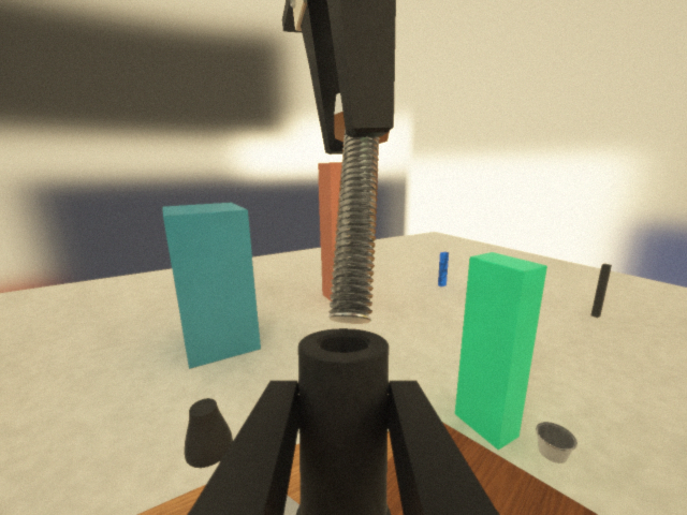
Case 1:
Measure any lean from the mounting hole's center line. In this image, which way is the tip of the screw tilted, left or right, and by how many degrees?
Left, 4 degrees
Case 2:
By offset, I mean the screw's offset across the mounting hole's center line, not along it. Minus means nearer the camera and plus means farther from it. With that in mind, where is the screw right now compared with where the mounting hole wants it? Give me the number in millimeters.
+5.4 mm
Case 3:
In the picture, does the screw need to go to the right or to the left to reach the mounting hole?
It needs to go to the left.
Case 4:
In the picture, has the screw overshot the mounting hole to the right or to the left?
It has overshot to the right.
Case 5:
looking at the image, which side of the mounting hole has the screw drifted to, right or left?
right
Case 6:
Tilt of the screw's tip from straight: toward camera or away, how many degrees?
Toward, 26°
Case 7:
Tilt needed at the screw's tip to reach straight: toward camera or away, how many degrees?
Away, 26°
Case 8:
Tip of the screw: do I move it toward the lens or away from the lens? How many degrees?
Away from the lens, 26°
